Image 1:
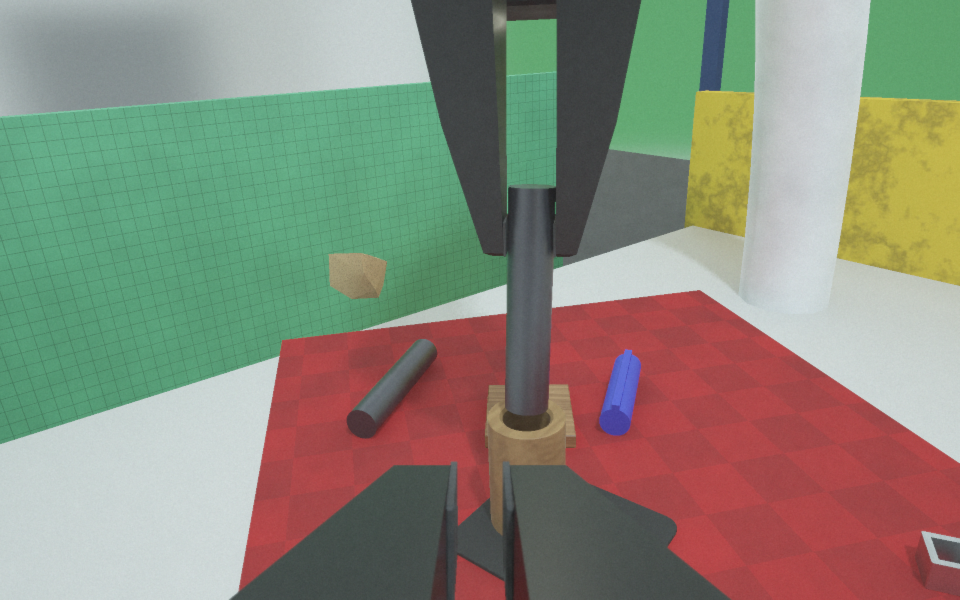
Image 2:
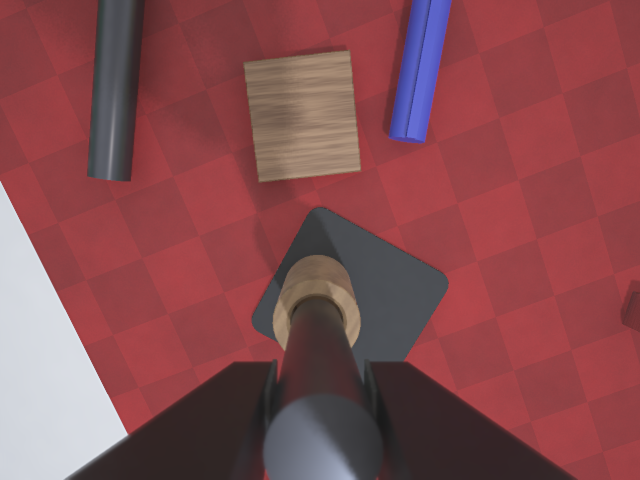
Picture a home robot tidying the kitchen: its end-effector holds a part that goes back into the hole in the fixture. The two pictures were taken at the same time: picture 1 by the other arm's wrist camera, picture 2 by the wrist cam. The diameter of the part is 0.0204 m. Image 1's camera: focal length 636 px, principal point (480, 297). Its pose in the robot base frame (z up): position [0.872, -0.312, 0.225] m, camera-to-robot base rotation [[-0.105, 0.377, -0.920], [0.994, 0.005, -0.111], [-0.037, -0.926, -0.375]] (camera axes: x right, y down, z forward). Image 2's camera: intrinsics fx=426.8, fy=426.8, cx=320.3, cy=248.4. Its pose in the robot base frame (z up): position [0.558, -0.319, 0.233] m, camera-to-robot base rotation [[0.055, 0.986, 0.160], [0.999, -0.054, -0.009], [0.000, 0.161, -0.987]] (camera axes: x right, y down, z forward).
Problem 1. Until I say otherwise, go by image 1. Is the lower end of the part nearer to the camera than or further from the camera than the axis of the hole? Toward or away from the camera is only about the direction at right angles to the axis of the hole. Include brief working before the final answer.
Image 1: leading end at (526, 406), hole at (526, 416)
Image 2: leading end at (316, 324), hole at (316, 322)
Let g be the gap along the axis, d the offset away from image 1's camera, and s the offset to the right in image 1
s ≈ 0.1 mm
In image 1 it looks 4.6 mm out along the axis: 0.84 g + 0.54 d = 4.6
In image 2 it looks 0.5 mm out along the axis: 0.33 g - 0.94 d - 0.12 s = 0.5
Solving: g = 4.8 mm, d = 1.1 mm
So: further
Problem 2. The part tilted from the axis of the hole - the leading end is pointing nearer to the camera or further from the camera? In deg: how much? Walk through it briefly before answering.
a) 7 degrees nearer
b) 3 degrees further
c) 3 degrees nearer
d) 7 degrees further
Leading end at (526, 406)
50 mm back along its center line: (529, 303)
If it were straight, that would be at (525, 307)
The difference has a component of 5.2 px further from the camera
At about 0.88 px/mm, that's 5.2 / 0.88 = 5.9 mm
Its back end leans asin(5.9 / 50) = 7° that way, so its leading end points nearer to the camera
So: a
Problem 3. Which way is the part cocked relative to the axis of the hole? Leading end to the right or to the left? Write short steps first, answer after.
Leading end at (526, 406)
50 mm back along its center line: (529, 303)
If it were straight, that would be at (525, 307)
The difference has a component of 3.8 px to the right
At about 2.27 px/mm, that's 3.8 / 2.27 = 1.7 mm
Its back end leans asin(1.7 / 50) = 2° that way, so its leading end points to the left
So: left
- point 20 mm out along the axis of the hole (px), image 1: (526, 378)
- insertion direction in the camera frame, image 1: [0.04, 0.93, 0.38]
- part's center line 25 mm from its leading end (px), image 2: (317, 339)
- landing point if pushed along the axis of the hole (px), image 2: (316, 320)
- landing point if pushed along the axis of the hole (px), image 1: (526, 414)
